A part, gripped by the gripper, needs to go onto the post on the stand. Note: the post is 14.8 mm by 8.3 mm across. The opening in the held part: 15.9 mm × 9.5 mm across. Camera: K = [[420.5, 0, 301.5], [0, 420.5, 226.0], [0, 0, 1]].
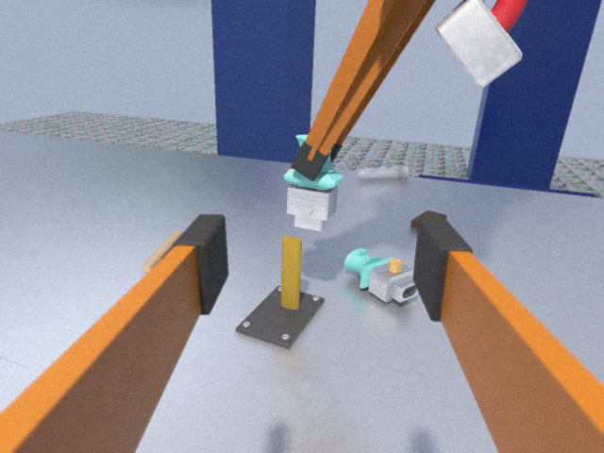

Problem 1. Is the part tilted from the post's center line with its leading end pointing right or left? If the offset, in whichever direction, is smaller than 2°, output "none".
none

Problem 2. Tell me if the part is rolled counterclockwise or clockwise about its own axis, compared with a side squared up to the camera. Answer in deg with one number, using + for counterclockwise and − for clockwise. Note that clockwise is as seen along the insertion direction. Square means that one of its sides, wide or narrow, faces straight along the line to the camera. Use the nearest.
-20

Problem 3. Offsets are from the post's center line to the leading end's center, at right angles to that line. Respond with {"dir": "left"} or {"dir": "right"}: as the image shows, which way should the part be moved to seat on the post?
{"dir": "left"}

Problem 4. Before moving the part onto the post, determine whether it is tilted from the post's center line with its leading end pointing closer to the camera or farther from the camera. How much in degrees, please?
2° closer

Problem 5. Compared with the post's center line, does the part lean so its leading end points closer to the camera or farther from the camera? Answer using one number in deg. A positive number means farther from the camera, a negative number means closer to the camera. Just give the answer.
-2

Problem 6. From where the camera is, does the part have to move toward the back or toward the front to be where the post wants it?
front

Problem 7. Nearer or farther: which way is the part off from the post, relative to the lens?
Farther
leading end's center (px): [310, 226]
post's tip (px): [292, 239]
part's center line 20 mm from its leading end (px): [312, 199]
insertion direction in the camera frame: [-0.04, 0.92, 0.39]
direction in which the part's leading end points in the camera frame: [-0.05, 0.93, 0.36]
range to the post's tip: 29.6 cm
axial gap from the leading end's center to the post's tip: 9 mm
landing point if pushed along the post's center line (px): [310, 237]
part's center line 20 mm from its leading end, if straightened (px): [311, 199]
